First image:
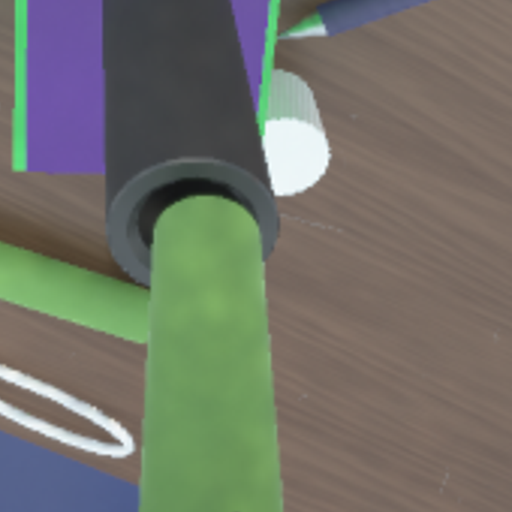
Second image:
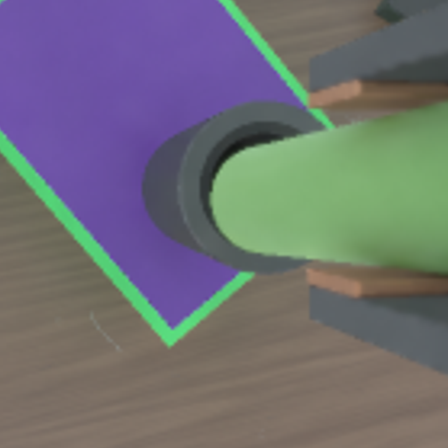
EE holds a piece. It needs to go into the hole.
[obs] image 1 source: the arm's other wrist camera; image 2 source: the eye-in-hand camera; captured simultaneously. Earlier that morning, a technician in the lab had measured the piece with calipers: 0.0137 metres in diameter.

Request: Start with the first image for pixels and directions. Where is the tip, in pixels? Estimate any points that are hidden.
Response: [206, 230]
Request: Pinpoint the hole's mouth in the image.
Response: [192, 230]
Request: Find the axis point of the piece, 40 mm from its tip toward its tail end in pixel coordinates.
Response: [210, 499]
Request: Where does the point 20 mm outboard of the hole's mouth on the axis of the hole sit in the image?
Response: [207, 351]
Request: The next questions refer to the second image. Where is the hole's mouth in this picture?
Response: [266, 187]
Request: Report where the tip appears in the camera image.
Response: [260, 199]
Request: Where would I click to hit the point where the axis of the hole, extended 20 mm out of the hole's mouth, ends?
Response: [295, 187]
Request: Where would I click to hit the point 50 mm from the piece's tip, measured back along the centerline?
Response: [400, 191]
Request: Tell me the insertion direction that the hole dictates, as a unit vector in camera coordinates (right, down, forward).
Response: [-0.20, 0.00, 0.98]
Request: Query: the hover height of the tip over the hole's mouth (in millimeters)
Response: 0.6 mm
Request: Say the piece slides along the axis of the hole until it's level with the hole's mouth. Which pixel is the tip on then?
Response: [259, 199]
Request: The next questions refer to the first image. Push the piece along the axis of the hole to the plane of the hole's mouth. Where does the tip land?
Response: [206, 226]
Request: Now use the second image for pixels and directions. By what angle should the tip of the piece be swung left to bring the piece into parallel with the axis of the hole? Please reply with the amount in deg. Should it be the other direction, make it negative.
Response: -5
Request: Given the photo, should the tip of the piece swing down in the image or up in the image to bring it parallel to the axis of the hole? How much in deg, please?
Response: Up, 1°
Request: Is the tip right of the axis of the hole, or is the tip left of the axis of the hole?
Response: Left
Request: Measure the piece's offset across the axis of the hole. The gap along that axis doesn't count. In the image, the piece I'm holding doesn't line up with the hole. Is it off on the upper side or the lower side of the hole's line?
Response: lower
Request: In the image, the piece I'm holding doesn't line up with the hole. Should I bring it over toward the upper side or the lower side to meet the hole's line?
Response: upper
